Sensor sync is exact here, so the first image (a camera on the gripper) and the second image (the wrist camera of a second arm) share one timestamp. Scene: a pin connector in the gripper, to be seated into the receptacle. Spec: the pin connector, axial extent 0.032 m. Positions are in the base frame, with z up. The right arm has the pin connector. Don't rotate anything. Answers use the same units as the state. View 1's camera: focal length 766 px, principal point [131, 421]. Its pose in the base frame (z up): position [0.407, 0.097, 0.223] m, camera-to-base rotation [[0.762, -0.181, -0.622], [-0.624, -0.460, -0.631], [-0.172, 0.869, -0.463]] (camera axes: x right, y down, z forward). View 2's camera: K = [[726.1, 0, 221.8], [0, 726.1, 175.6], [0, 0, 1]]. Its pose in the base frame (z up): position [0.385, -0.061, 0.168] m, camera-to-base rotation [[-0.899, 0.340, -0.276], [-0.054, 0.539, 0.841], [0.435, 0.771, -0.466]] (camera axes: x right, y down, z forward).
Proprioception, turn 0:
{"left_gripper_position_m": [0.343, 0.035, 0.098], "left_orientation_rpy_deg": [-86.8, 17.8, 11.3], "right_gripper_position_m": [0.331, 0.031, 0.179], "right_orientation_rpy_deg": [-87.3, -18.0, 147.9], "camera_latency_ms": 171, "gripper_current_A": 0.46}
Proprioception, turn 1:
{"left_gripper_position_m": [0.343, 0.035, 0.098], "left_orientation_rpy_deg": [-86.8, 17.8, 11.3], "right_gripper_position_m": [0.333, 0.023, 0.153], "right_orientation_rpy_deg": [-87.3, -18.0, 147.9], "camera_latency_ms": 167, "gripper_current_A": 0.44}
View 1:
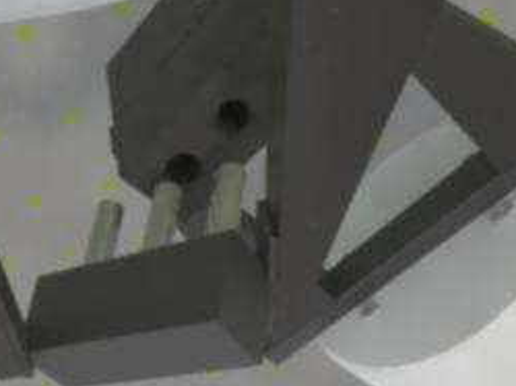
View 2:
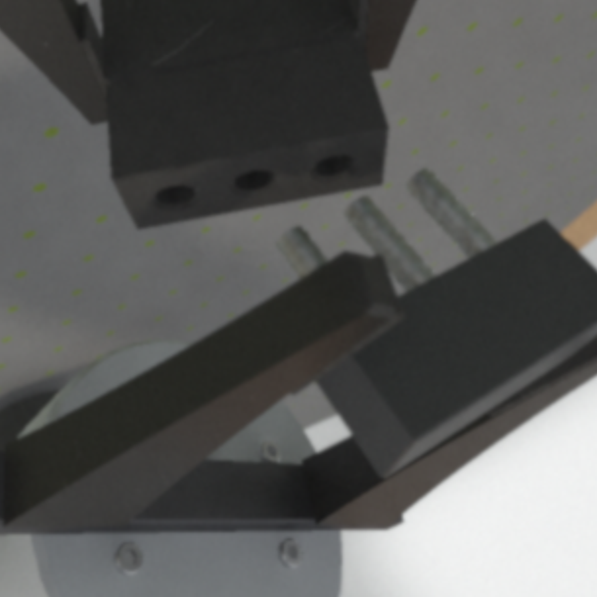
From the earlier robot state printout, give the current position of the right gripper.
[0.333, 0.023, 0.153]
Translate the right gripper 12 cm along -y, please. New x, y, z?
[0.333, -0.097, 0.153]
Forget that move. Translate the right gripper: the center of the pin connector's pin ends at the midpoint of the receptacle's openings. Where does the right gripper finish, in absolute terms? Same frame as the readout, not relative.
[0.345, 0.023, 0.143]
